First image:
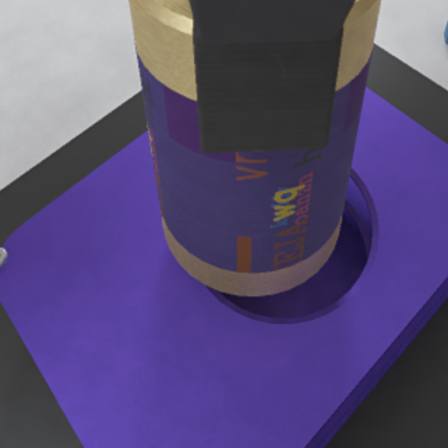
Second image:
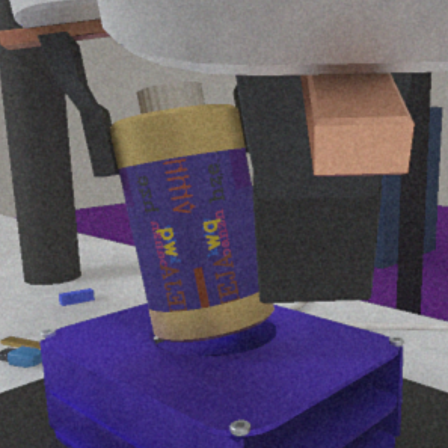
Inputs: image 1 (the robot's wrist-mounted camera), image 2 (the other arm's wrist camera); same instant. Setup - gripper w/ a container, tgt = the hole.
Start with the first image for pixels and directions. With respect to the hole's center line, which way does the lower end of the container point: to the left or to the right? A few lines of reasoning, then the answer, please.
Lower end at (251, 213)
20 mm back along its center line: (251, 175)
If it were straight, that would be at (245, 184)
The difference has a component of 6.7 px to the right
At about 3.25 px/mm, that's 6.7 / 3.25 = 2.1 mm
Its top leans asin(2.1 / 20) = 6° that way, so its lower end points to the left
Final answer: Left
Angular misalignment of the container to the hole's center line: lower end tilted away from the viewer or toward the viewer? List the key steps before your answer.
If it were straight, the container would be seen about 26° from end-on
It's seen about 34° from end-on
Its top leans 34 - 26 = 8° away from the viewer, so its lower end points toward the viewer
Final answer: Toward
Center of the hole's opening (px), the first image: (281, 221)
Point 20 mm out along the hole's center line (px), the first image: (278, 193)
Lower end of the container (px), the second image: (215, 322)
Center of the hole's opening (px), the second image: (216, 330)
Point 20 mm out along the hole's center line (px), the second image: (214, 291)
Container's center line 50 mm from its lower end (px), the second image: (195, 221)
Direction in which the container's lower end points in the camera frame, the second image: [0.17, 0.97, 0.16]
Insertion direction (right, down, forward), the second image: [0.00, 0.97, 0.23]
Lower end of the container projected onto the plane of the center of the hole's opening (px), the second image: (216, 337)
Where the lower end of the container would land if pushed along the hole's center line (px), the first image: (252, 223)
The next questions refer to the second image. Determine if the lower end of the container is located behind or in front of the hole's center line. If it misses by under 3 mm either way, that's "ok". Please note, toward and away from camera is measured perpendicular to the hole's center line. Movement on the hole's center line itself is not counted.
In front
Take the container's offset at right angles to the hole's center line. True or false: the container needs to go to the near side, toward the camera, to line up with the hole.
False
